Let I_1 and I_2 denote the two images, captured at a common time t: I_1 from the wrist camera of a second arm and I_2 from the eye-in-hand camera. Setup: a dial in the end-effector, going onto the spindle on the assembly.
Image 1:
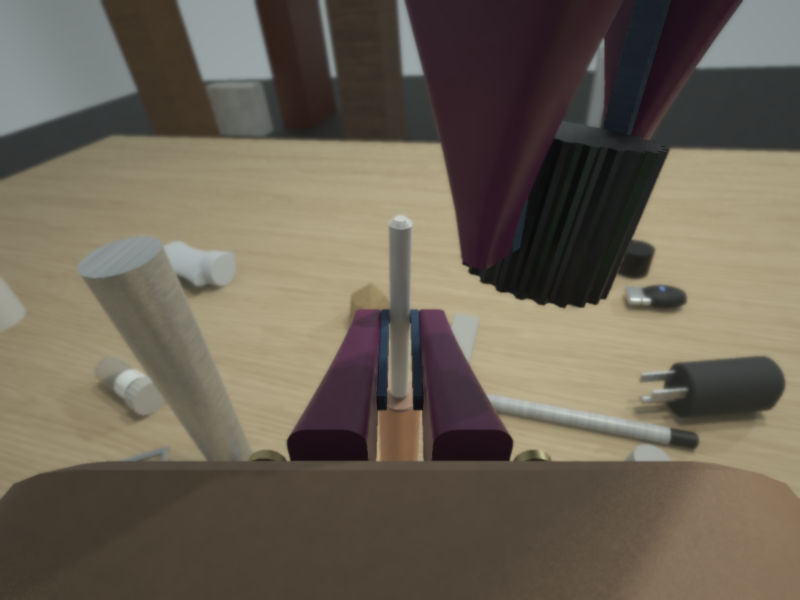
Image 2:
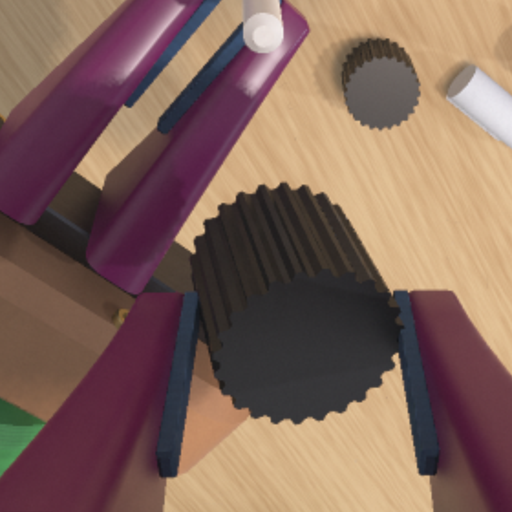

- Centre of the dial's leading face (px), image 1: (532, 269)
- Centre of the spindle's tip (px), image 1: (400, 218)
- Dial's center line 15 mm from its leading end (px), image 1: (560, 182)
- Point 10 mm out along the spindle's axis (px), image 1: (400, 173)
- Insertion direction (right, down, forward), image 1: [0.00, 0.79, 0.61]
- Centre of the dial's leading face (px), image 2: (273, 257)
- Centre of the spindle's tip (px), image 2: (263, 36)
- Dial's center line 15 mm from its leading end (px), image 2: (297, 317)
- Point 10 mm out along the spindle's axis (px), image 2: (265, 64)
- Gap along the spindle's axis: 0.0023 m
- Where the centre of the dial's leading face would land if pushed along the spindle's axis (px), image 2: (272, 248)
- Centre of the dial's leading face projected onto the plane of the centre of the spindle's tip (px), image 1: (530, 280)
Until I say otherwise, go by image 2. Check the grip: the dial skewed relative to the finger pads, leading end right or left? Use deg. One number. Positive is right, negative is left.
-13
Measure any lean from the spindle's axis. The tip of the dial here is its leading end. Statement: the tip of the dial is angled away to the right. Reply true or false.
false
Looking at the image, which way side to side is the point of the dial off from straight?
Left
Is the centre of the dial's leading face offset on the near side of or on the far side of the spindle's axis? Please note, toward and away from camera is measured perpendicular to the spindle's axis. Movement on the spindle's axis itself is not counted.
Far side
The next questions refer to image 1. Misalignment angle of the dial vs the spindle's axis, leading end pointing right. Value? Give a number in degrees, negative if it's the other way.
-6
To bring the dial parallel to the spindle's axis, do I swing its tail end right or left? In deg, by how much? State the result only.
6° left
